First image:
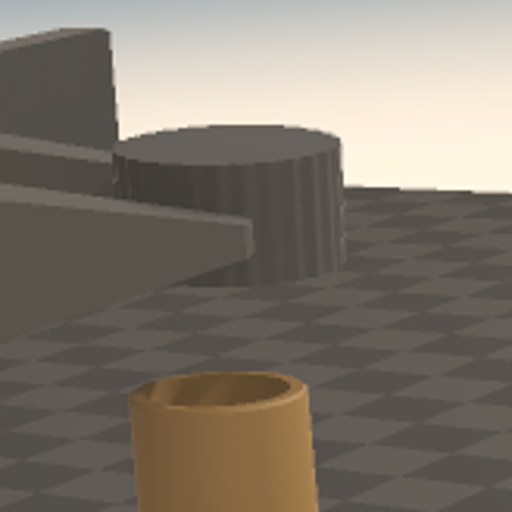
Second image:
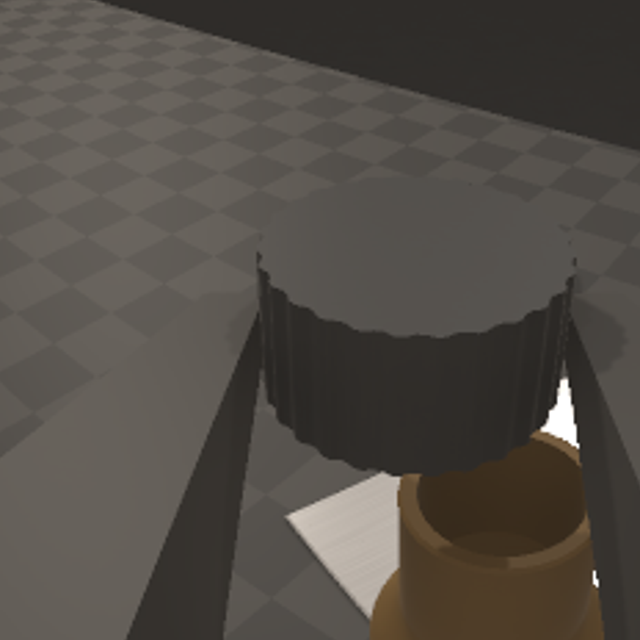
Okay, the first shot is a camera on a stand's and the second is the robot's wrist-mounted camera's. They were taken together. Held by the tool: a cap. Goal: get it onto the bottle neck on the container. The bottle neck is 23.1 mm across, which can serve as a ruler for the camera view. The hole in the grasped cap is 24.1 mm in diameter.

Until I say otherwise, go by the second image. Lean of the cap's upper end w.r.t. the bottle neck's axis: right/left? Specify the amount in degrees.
2° right

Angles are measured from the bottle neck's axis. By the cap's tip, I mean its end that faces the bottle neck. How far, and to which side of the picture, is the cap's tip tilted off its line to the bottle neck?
2° to the left

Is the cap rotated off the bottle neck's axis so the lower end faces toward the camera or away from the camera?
Toward

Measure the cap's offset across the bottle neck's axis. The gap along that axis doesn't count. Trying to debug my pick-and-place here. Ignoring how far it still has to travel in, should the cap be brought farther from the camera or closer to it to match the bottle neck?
Closer

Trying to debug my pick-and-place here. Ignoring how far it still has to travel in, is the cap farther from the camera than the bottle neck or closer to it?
Farther

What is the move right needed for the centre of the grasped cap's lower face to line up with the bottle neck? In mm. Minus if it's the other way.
+10.2

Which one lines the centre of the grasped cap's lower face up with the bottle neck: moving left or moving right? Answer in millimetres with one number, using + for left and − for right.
-10.2
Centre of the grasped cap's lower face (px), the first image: [231, 262]
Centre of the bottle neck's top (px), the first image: [217, 389]
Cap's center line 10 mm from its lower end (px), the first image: [227, 187]
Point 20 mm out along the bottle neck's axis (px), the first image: [203, 236]
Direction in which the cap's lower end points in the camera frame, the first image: [0.06, 1.00, 0.07]
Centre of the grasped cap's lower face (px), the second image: [411, 375]
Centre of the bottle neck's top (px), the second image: [504, 491]
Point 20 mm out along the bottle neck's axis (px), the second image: [515, 353]
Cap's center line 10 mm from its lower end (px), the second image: [415, 295]
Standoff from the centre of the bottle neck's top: 14.6 mm
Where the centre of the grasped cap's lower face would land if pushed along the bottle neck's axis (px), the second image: [411, 471]
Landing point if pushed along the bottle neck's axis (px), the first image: [241, 371]
